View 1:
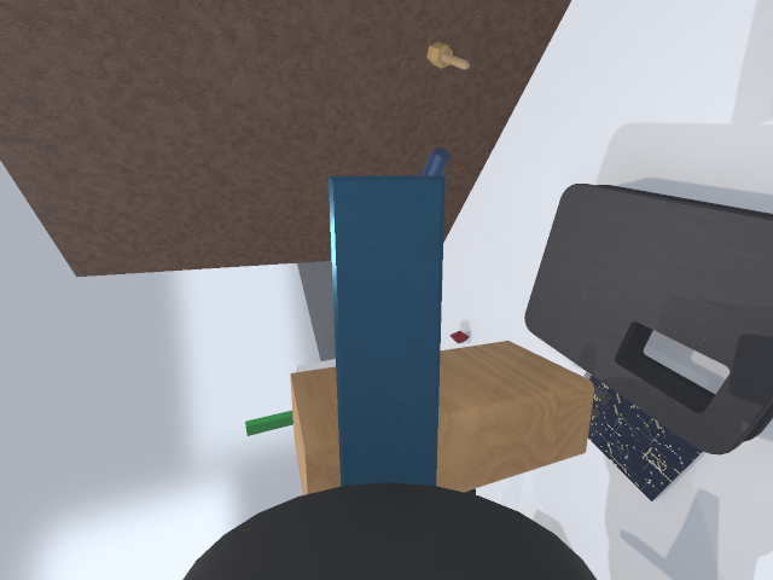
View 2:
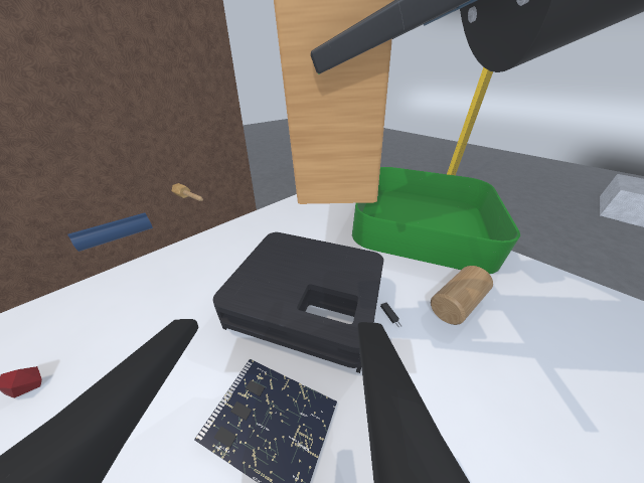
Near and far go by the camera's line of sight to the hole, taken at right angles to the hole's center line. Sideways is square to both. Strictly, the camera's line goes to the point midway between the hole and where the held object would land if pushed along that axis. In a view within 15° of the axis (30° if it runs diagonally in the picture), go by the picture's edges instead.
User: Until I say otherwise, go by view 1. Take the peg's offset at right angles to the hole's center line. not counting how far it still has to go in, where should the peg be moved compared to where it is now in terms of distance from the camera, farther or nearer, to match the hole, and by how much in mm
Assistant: farther, 5 mm
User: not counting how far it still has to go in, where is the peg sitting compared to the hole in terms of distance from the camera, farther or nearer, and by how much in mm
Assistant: nearer, 5 mm
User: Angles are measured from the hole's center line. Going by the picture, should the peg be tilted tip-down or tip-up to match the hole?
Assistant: tip-up
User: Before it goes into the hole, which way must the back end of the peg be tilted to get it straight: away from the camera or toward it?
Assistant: The back end must be tilted 3° toward the camera.
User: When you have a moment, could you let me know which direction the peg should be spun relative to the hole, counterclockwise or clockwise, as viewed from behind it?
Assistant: Clockwise
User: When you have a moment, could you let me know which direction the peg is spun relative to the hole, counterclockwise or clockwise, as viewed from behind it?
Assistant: Counterclockwise
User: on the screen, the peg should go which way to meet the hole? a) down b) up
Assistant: a
